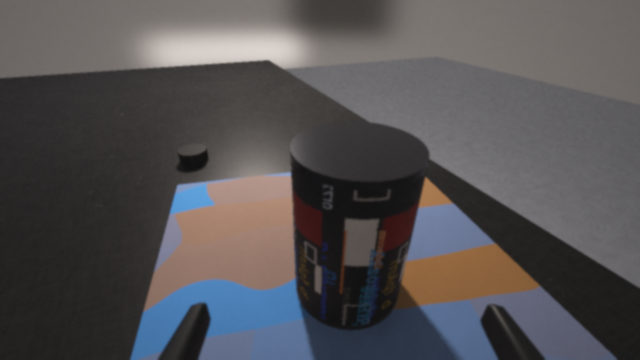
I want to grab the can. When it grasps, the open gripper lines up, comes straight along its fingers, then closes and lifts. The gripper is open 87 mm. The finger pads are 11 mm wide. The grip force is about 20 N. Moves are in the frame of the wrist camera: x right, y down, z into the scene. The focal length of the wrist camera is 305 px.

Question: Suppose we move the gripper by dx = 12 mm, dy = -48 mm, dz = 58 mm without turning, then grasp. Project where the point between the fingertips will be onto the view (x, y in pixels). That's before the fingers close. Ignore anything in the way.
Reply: (360, 167)

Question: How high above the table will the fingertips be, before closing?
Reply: 105 mm

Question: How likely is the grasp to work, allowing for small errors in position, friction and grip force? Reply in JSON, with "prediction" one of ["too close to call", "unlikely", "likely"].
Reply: {"prediction": "too close to call"}

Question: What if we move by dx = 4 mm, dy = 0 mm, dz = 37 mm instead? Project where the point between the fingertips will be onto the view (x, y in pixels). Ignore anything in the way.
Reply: (349, 275)

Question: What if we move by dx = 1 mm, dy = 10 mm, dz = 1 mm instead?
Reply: (349, 342)
